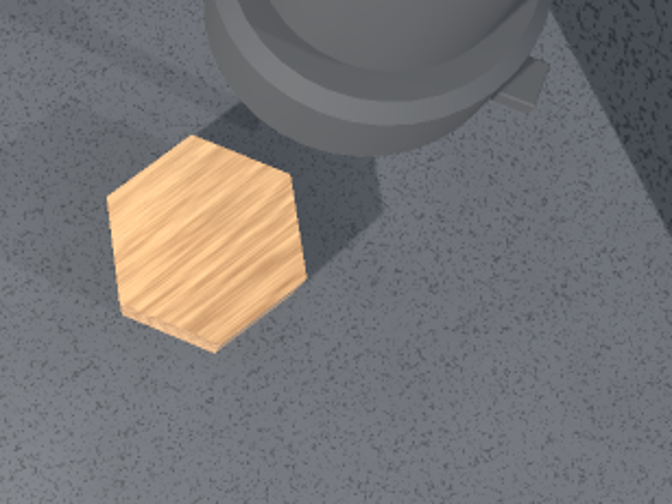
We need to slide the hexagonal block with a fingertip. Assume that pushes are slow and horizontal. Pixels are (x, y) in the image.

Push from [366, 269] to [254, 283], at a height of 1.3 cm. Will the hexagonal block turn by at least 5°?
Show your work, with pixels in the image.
In the image, it goes mostly left.
The center of mass is at [203, 246].
The push's line passes below the center of mass.
Pushing left, below the center of mass, turns it clockwise.
Answer: Yes.
